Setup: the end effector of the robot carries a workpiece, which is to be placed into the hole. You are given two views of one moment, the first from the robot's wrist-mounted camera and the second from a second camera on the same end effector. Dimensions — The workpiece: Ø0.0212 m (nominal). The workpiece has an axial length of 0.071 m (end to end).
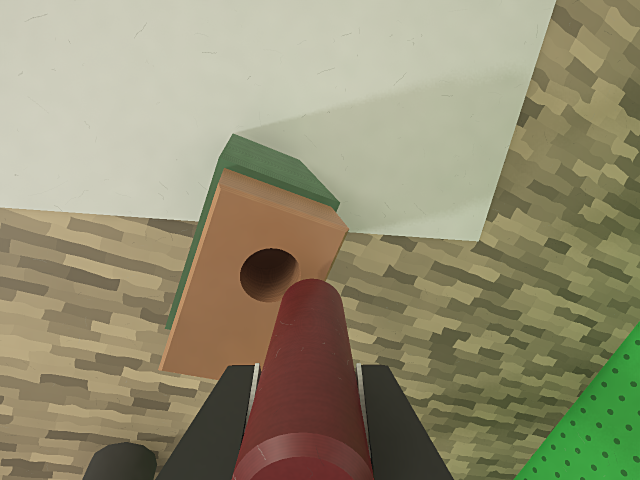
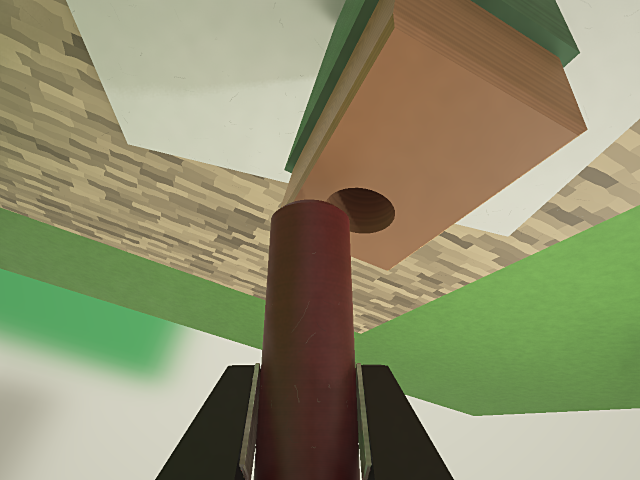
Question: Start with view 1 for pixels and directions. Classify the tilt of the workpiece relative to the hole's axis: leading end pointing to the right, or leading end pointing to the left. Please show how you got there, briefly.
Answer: Leading end at [311, 306]
50 mm back along its center line: [307, 406]
If it were straight, that would be at [352, 434]
The difference has a component of 38.3 px to the left
At about 4.91 px/mm, that's 38.3 / 4.91 = 7.8 mm
Its back end leans asin(7.8 / 50) = 9° that way, so its leading end points to the right
=> right

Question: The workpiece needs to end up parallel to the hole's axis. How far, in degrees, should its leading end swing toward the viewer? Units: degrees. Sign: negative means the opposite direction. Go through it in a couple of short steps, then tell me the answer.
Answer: If it were straight, the workpiece would be seen about 34° from end-on
It's seen about 23° from end-on
Its back end leans 34 - 23 = 11° toward the viewer, so its leading end points away from the viewer
=> 11

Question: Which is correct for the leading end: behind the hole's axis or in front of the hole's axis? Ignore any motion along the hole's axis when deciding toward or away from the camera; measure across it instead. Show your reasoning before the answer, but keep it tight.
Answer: View 1: leading end at [311, 306], hole at [270, 276]
View 2: leading end at [310, 216], hole at [359, 212]
Let g be the gap along the axis, d the offset away from view 1's camera, and s the offset to the right in view 1
s ≈ 11.6 mm
In view 1 it looks 12.2 mm out along the axis: 0.46 g + 0.88 d - 0.09 s = 12.2
In view 2 it looks 2.9 mm out along the axis: 0.77 g - 0.63 d + 0.11 s = 2.9
Solving: g = 10.1 mm, d = 9.8 mm
=> behind
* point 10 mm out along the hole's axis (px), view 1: [272, 290]
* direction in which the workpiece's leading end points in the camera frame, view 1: [0.00, -0.21, 0.98]
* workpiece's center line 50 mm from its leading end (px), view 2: [307, 422]
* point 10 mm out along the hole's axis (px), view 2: [354, 238]
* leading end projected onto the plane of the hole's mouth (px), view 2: [317, 189]
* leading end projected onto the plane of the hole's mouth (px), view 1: [307, 291]

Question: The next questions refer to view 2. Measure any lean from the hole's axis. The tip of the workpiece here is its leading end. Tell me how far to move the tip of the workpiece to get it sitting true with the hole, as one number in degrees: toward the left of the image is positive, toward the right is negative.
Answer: -12°

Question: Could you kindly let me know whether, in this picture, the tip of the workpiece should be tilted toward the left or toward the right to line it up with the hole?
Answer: The tip should be tilted toward the right.
